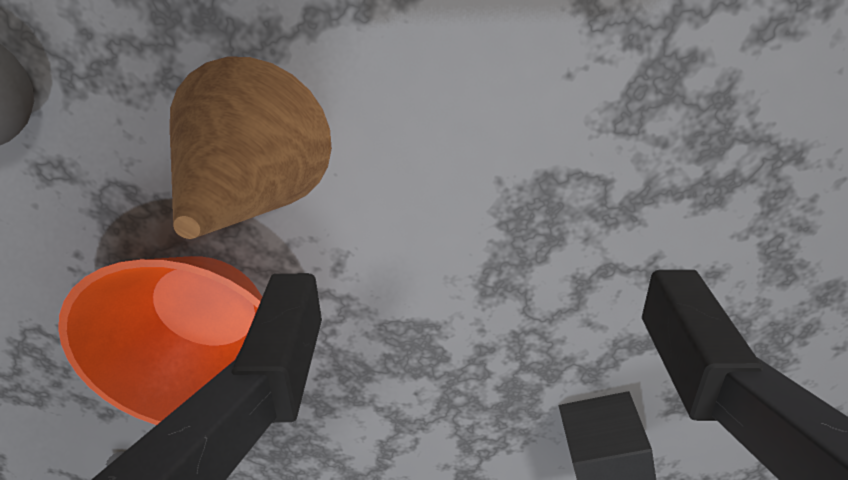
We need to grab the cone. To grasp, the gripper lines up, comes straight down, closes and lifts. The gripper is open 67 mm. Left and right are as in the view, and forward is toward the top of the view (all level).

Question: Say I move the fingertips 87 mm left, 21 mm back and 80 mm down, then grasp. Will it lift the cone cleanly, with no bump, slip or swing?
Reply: Yes

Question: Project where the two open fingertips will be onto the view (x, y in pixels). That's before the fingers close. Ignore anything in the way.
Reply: (114, 202) and (305, 200)

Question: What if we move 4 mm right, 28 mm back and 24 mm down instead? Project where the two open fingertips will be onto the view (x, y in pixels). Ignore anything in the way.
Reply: (358, 326) and (609, 324)

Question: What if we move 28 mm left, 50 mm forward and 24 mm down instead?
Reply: (175, 17) and (516, 11)

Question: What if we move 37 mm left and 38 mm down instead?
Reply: (202, 209) and (456, 205)

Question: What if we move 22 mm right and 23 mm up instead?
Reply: (426, 380) and (820, 377)

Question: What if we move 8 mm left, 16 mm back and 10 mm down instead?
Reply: (297, 323) and (581, 320)

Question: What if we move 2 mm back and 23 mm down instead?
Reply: (336, 245) and (612, 242)

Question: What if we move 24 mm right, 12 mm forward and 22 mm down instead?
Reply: (434, 197) and (732, 193)
